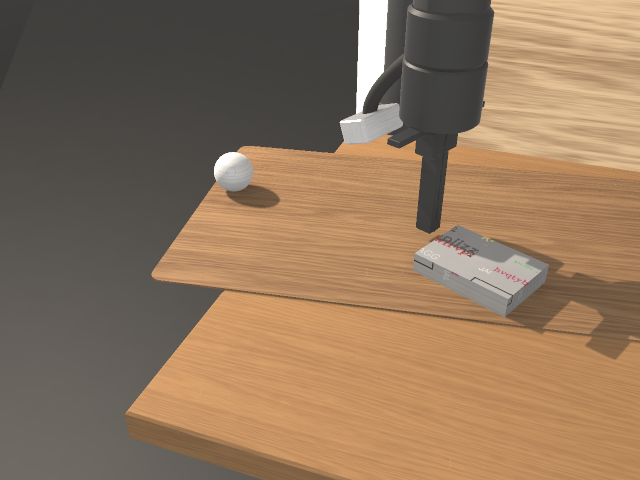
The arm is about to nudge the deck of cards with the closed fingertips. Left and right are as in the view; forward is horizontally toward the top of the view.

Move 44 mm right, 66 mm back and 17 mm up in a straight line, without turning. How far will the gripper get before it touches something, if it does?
About 18 mm
